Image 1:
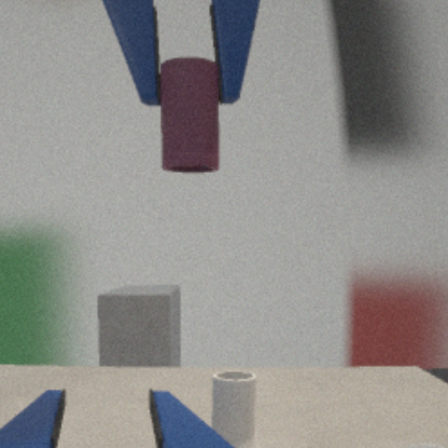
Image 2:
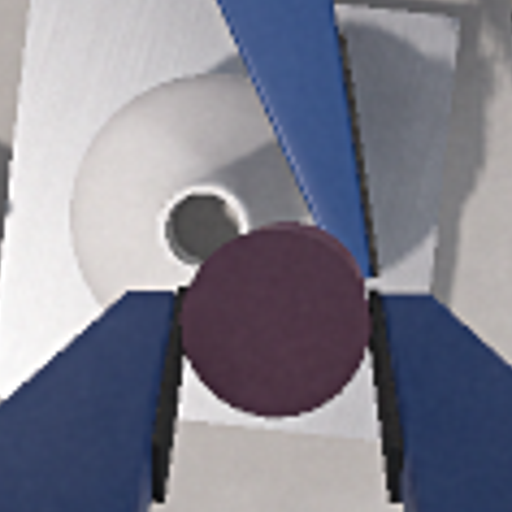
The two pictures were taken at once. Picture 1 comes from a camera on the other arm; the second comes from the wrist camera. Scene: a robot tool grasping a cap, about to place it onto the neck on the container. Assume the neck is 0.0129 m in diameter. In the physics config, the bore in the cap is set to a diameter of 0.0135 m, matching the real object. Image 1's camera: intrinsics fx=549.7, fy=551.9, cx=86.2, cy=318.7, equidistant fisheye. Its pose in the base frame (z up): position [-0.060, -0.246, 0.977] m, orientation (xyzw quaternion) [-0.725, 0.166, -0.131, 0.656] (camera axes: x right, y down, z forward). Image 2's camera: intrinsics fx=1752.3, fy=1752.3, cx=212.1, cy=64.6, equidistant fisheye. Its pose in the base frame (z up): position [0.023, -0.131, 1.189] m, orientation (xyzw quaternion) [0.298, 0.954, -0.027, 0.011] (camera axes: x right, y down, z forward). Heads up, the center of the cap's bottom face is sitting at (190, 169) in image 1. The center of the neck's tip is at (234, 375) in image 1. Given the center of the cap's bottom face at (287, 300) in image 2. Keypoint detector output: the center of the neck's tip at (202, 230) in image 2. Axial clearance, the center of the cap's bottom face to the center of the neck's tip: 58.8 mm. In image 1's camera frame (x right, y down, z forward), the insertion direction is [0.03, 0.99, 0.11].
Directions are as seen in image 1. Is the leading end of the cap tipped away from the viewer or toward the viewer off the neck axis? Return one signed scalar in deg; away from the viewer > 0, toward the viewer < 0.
1.1
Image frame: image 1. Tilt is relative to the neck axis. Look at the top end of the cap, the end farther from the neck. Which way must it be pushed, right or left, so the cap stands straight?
Left
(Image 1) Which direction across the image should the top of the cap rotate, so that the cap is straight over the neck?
Left
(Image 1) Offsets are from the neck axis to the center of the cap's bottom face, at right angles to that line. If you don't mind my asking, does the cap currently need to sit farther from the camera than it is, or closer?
closer
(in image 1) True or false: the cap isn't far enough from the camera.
False
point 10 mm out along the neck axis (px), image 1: (235, 340)
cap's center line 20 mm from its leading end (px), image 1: (189, 102)
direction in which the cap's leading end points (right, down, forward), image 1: [-0.01, 0.99, 0.13]
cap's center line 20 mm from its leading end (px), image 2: (280, 314)
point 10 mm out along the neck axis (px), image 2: (199, 233)
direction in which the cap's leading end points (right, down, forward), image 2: [0.08, 0.07, 0.99]
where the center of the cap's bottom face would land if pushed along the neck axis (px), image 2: (285, 263)
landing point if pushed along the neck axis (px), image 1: (194, 372)
